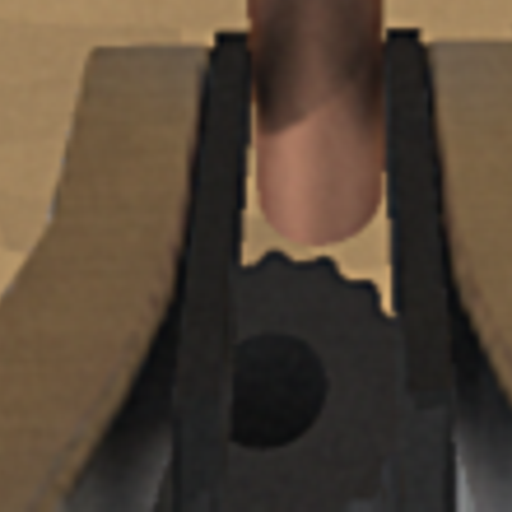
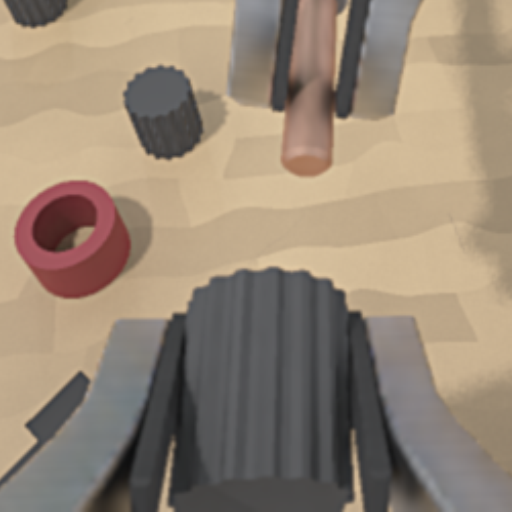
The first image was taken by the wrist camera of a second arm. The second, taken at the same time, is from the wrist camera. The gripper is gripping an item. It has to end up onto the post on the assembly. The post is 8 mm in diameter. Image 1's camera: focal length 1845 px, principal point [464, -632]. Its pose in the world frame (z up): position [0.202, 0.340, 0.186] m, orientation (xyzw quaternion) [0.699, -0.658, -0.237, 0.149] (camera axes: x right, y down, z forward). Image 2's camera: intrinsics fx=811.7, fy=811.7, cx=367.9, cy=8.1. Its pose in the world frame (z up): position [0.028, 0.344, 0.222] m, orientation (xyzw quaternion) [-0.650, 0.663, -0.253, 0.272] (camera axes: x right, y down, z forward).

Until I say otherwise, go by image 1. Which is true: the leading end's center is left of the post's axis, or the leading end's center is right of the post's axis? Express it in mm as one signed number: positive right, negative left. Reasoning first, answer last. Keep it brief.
Leading end at [267, 389], post at [321, 196]
Gap along the axis ≈ 21.7 mm
Pushed straight on, it lands at [257, 194]
Its miss has a component of 63.7 px left
Scale that way ≈ 15.96 px/mm
Offset = 63.7 / 15.96 = 4.0 mm
=> -4.0
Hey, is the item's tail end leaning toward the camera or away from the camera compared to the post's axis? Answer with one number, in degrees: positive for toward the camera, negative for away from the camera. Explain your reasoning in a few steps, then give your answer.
Leading end at [267, 389]
10 mm back along its center line: [278, 469]
If it were straight, that would be at [272, 468]
The difference has a component of 1.6 px toward the camera
At about 14.21 px/mm, that's 1.6 / 14.21 = 0.1 mm
Its tail end leans asin(0.1 / 10) = 1° that way, so its leading end points away from the camera
=> 1
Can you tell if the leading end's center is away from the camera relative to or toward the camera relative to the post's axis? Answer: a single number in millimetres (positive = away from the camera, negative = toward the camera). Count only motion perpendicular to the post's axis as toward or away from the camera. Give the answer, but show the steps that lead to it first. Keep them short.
Image 1: leading end at [267, 389], post at [321, 196]
Image 2: leading end at [268, 303], post at [306, 166]
Let g be the gap along the axis, d the offset away from image 1's camera, and s the offset to the right in image 1
s ≈ -4.0 mm
In image 1 it looks 12.0 mm out along the axis: 0.57 g - 0.82 d - 0.02 s = 12.0
In image 2 it looks 18.1 mm out along the axis: 0.84 g + 0.54 d + 0.07 s = 18.1
Solving: g = 21.6 mm, d = 0.5 mm
=> 0.5
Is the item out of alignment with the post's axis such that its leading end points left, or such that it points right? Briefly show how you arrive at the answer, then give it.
Leading end at [267, 389]
10 mm back along its center line: [278, 469]
If it were straight, that would be at [272, 468]
The difference has a component of 6.8 px right
At about 14.02 px/mm, that's 6.8 / 14.02 = 0.5 mm
Its tail end leans asin(0.5 / 10) = 3° that way, so its leading end points left
=> left
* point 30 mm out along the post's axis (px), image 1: [327, 457]
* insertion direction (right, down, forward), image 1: [0.02, -0.86, -0.52]
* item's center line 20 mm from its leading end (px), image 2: [263, 471]
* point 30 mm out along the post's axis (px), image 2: [295, 368]
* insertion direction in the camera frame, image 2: [-0.01, -0.72, 0.70]
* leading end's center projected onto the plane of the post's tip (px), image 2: [279, 165]
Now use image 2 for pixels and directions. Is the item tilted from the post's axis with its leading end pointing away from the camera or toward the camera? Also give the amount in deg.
0 degrees
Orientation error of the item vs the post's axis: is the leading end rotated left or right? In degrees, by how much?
left, 3 degrees
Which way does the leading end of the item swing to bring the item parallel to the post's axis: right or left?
right
